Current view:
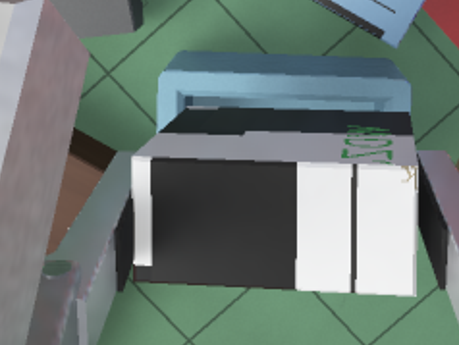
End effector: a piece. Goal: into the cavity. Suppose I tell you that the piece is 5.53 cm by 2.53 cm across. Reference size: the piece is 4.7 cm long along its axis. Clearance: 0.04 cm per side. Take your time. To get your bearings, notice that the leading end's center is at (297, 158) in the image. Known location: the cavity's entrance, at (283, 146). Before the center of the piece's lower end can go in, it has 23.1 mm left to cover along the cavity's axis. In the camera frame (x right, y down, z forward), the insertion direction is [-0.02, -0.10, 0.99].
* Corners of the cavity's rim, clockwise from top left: (183, 97), (385, 104), (380, 195), (181, 188)
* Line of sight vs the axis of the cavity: 16 deg
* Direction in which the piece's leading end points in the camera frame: [0.10, -0.08, 0.99]
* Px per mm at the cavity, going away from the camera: 3.5
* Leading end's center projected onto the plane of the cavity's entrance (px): (295, 133)
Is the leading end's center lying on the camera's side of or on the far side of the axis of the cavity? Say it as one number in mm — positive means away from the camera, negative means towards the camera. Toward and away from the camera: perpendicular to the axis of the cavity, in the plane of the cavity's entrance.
-3.7
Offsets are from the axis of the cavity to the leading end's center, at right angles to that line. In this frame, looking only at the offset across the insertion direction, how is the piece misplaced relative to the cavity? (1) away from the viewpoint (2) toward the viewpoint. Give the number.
2
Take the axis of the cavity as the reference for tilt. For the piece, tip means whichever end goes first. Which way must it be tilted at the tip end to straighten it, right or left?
left
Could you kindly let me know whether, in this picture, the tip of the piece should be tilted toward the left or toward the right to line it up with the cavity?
The tip should be tilted toward the left.
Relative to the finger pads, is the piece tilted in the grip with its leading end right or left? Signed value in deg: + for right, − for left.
7
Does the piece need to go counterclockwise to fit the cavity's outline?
No
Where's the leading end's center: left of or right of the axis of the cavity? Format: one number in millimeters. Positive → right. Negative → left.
3.6
